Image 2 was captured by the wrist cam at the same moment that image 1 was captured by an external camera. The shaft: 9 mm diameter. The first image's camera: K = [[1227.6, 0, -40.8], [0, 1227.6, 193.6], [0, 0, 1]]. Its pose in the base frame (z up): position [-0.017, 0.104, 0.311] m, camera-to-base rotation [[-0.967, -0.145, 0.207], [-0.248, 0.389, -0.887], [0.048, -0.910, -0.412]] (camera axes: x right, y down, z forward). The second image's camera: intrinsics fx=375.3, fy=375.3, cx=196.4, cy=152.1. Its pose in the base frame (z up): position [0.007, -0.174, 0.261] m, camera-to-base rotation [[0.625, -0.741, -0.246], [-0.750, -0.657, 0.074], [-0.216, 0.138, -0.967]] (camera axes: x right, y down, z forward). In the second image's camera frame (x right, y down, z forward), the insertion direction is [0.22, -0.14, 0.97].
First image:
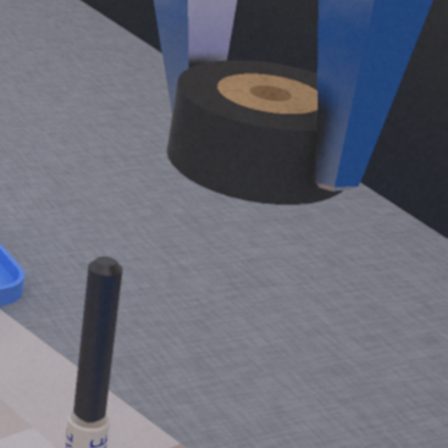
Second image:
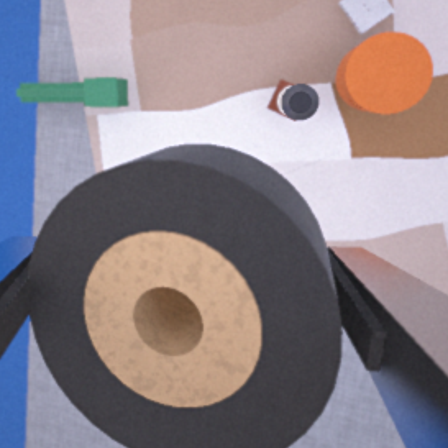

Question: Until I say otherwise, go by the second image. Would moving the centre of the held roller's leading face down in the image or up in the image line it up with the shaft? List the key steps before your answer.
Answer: Leading end at (201, 262), shaft at (300, 102)
Gap along the axis ≈ 29.9 mm
Pushed straight on, it lands at (225, 214)
Its miss has a component of 113.9 px down in the image
Scale that way ≈ 3.96 px/mm
Offset = 113.9 / 3.96 = 28.8 mm
Final answer: Up
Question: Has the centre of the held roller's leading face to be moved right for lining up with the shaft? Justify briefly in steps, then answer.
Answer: Leading end at (201, 262), shaft at (300, 102)
Gap along the axis ≈ 29.9 mm
Pushed straight on, it lands at (225, 214)
Its miss has a component of 72.2 px left
Scale that way ≈ 4.07 px/mm
Offset = 72.2 / 4.07 = 17.7 mm
Final answer: Yes
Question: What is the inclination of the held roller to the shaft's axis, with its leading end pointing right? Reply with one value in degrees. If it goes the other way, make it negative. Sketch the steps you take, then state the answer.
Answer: Leading end at (201, 262)
10 mm back along its center line: (186, 289)
If it were straight, that would be at (188, 289)
The difference has a component of 2.6 px left
At about 6.22 px/mm, that's 2.6 / 6.22 = 0.4 mm
Its back end leans asin(0.4 / 10) = 2° that way, so its leading end points right
Final answer: 2
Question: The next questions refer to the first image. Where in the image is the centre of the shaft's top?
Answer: (106, 260)
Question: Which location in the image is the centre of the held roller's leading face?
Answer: (256, 165)
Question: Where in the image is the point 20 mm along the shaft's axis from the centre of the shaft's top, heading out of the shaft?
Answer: (114, 189)
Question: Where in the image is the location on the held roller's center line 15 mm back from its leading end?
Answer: (267, 108)
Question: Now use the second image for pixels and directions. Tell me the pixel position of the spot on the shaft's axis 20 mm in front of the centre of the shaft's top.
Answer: (305, 103)
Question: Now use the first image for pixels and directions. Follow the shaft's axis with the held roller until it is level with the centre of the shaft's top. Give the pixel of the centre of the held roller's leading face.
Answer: (239, 273)
